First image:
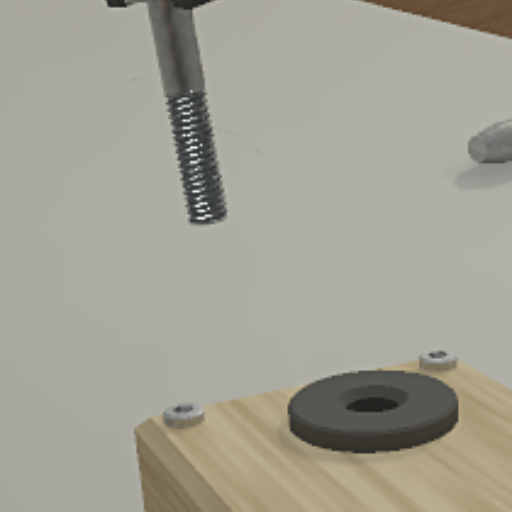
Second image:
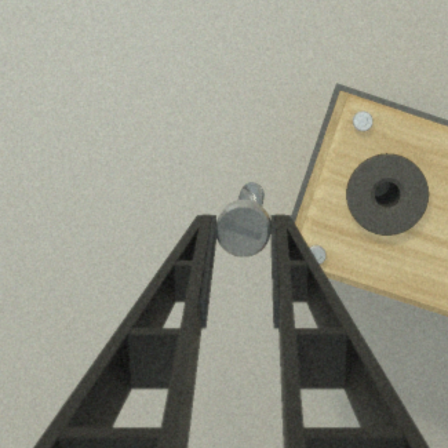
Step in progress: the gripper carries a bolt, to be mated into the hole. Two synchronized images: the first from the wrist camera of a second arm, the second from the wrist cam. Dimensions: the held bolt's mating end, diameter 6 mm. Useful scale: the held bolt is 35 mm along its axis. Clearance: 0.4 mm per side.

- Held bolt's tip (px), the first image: (209, 220)
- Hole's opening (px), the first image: (372, 398)
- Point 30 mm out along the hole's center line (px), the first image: (361, 161)
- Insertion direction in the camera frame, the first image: [0.07, 0.92, 0.39]
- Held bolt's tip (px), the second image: (252, 193)
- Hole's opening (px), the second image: (388, 195)
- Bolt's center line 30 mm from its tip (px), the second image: (244, 225)
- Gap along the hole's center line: 17.5 mm
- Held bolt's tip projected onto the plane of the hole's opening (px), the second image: (252, 184)
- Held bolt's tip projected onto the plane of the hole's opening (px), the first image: (220, 336)
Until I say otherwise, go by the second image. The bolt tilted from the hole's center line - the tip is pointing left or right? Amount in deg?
Right, 3°
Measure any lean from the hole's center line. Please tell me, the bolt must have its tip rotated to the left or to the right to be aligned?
To the left.
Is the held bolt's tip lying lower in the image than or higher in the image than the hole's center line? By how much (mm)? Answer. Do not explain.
Higher, 3.1 mm
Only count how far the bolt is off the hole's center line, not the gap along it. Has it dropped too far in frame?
No
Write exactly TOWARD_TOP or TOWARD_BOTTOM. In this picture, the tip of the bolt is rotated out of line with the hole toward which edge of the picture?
TOWARD_TOP
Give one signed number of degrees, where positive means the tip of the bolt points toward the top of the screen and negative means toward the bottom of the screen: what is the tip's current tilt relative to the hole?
4
